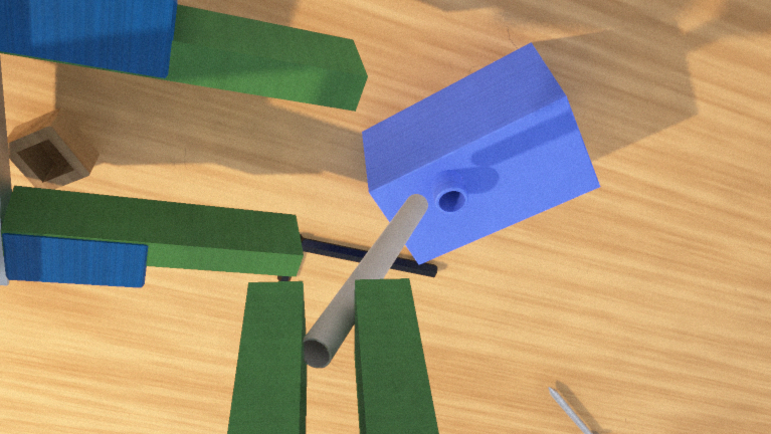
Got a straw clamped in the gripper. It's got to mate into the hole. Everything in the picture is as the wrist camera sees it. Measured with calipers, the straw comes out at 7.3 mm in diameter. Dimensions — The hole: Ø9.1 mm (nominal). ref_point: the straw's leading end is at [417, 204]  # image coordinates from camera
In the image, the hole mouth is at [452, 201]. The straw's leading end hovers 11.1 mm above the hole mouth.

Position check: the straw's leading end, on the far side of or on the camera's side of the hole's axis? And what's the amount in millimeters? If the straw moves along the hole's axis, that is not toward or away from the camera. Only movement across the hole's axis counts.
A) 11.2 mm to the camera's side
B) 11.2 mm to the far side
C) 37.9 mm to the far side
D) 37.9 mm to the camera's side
A
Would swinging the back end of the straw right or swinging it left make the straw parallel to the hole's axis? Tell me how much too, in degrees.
right, 16.5°
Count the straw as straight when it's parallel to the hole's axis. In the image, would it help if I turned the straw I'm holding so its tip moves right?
No
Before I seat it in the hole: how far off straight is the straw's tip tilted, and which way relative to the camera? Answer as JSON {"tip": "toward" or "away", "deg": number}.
{"tip": "away", "deg": 21.3}
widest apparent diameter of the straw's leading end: 23 px
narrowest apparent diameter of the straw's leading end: 21 px
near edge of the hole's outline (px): [449, 191]
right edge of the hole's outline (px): [465, 198]
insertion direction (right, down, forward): [-0.02, -0.66, 0.75]
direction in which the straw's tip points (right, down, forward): [0.36, -0.41, 0.84]
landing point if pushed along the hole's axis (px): [412, 184]
